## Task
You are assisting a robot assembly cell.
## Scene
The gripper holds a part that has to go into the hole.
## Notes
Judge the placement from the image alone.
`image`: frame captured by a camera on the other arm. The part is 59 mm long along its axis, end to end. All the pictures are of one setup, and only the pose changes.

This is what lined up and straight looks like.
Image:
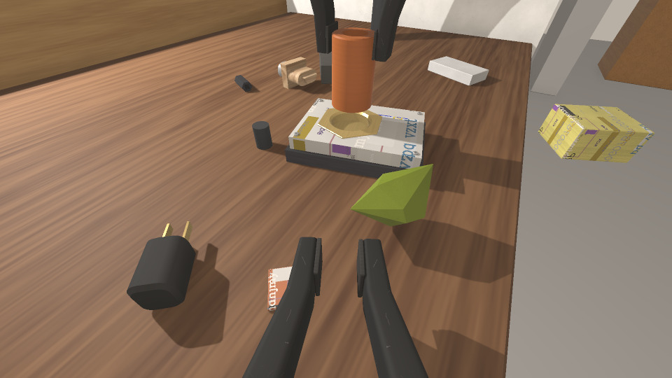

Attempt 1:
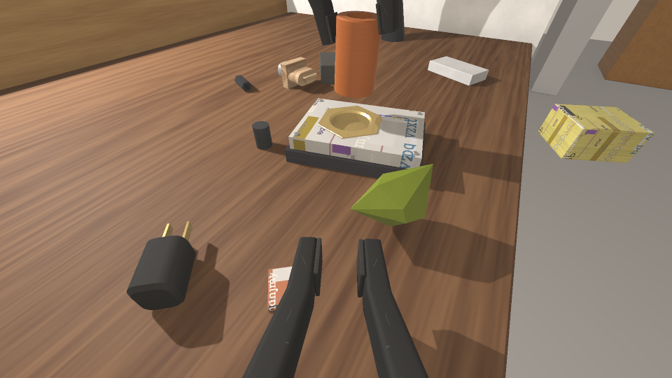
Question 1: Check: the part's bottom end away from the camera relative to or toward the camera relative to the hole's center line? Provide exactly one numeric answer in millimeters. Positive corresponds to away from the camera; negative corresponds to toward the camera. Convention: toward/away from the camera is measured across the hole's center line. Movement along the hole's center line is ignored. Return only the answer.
8
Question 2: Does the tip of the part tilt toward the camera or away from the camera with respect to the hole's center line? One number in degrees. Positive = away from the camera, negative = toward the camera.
1
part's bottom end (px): [354, 89]
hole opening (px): [350, 120]
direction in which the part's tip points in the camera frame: [-0.03, 0.72, 0.69]
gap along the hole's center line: 28 mm

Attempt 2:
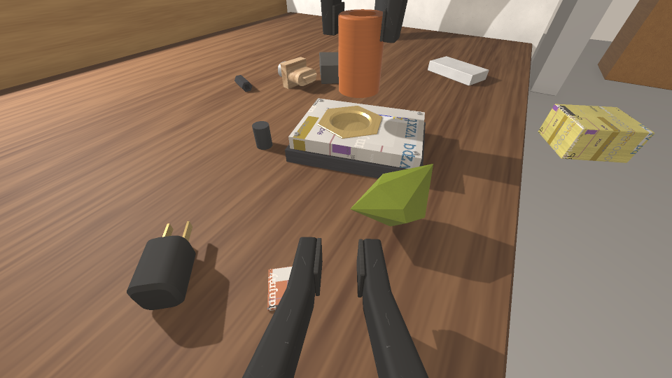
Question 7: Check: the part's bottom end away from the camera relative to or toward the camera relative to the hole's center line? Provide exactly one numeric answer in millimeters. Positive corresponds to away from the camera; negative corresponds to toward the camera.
3
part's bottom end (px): [358, 89]
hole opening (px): [350, 120]
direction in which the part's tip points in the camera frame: [0.01, 0.73, 0.68]
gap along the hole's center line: 30 mm

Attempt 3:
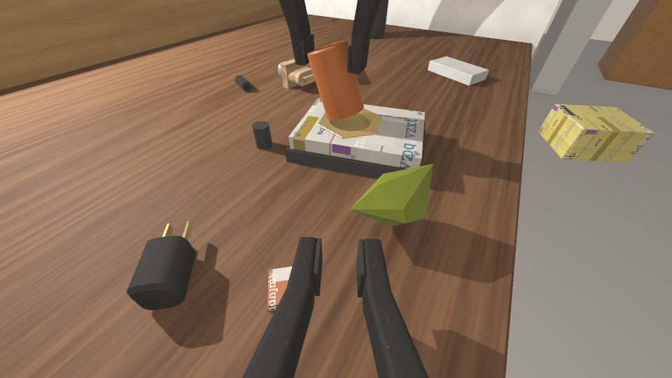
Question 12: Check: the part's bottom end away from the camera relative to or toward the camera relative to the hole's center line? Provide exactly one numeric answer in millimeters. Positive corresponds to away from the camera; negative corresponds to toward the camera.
2
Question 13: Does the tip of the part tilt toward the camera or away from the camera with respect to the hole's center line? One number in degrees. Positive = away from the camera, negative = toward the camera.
-10
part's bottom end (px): [345, 112]
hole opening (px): [350, 120]
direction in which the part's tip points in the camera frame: [0.28, 0.81, 0.51]
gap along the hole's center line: 7 mm

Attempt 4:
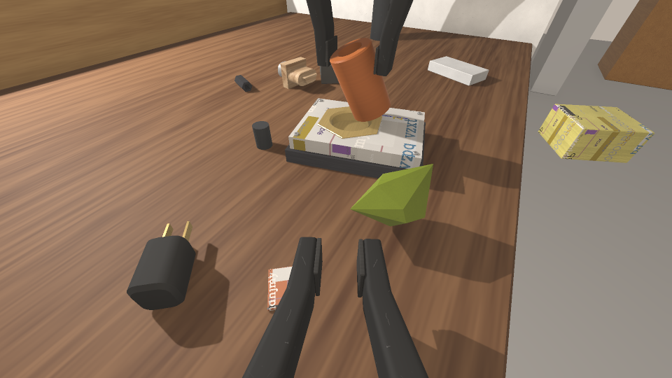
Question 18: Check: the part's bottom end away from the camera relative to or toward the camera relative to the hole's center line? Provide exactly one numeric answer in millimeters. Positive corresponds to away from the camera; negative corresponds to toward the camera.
5
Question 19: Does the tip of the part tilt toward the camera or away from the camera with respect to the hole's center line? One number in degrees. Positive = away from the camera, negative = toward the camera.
5
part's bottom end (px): [371, 109]
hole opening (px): [350, 120]
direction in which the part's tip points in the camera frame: [0.40, 0.64, 0.66]
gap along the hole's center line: 10 mm

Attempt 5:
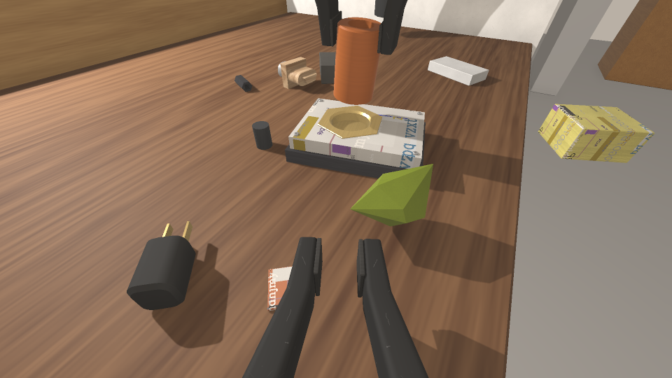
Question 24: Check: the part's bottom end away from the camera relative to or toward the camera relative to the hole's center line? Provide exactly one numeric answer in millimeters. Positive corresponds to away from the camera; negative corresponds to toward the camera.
7
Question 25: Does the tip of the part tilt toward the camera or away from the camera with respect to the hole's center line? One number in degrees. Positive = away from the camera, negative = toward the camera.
4
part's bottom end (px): [353, 94]
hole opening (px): [350, 120]
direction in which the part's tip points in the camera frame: [-0.06, 0.68, 0.73]
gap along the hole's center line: 23 mm

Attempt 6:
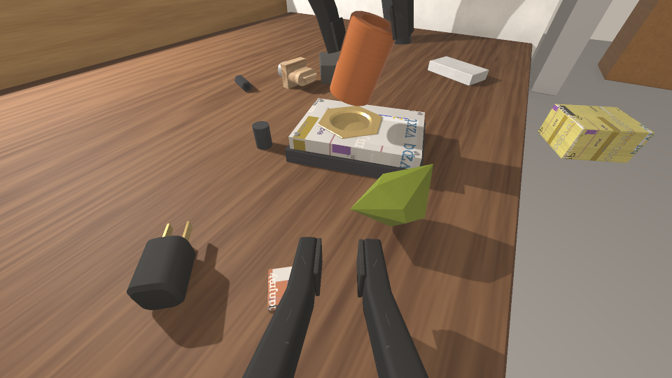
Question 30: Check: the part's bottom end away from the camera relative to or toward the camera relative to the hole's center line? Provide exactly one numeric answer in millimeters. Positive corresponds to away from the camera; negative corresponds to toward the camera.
-8
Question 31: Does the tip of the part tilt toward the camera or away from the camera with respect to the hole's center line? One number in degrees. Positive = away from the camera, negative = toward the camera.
5
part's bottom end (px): [350, 93]
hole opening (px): [350, 120]
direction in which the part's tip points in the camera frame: [-0.28, 0.63, 0.72]
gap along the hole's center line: 30 mm
